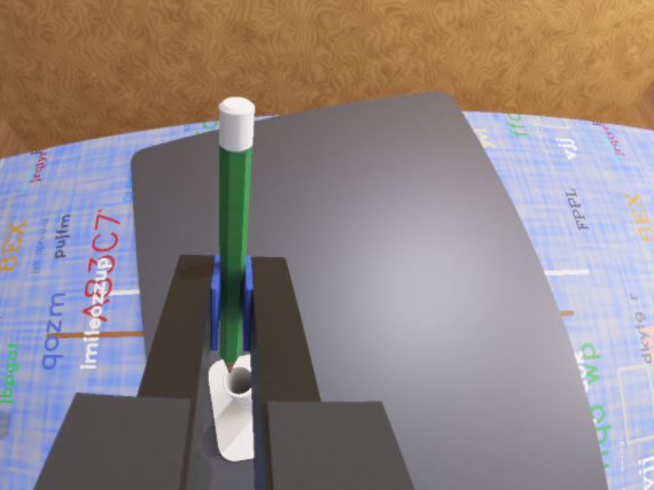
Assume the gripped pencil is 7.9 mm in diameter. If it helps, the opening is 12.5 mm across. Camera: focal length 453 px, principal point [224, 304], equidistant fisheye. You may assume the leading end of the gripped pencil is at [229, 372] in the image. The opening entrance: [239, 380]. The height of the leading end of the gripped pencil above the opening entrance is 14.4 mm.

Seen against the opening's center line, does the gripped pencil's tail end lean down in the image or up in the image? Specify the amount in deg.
Up, 17°
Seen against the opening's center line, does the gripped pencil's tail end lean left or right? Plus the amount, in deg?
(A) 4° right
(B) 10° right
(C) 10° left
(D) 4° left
B
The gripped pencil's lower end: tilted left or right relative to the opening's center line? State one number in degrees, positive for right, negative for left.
-10
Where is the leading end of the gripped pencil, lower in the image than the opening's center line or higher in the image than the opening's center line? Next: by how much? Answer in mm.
Higher, 0.6 mm
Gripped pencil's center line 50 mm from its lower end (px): [231, 293]
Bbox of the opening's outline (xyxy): [225, 366, 253, 394]
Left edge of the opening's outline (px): [225, 381]
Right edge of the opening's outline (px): [253, 379]
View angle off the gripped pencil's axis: 30°
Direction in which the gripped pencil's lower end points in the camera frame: [0.00, 0.63, 0.78]
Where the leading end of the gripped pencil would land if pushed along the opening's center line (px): [234, 379]
